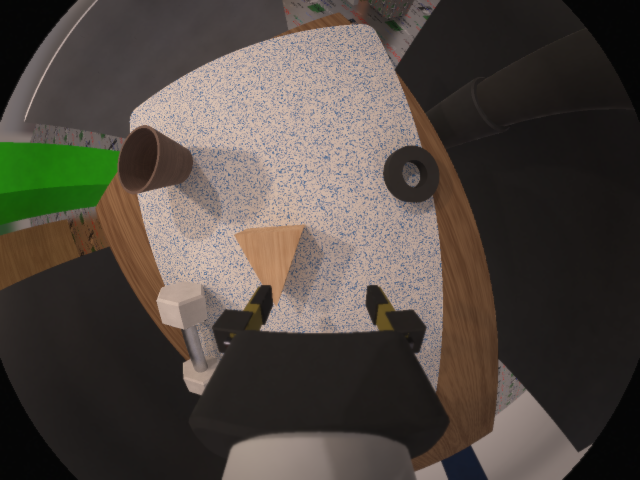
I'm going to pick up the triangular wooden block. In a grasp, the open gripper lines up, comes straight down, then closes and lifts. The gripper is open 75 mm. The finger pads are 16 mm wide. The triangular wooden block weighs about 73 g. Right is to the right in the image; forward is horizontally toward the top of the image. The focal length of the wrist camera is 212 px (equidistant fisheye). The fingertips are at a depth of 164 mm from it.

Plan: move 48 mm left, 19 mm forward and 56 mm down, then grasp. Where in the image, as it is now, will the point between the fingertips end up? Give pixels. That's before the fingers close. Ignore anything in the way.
(272, 254)

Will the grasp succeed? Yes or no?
Yes

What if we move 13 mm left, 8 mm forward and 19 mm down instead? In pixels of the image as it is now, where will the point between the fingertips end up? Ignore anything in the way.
(304, 278)

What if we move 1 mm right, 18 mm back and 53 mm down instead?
(320, 289)

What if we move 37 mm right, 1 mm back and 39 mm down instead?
(357, 278)

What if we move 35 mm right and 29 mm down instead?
(357, 281)

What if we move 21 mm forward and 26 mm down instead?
(319, 262)

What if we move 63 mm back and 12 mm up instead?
(318, 364)

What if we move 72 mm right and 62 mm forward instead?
(413, 219)

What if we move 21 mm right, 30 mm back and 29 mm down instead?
(340, 309)
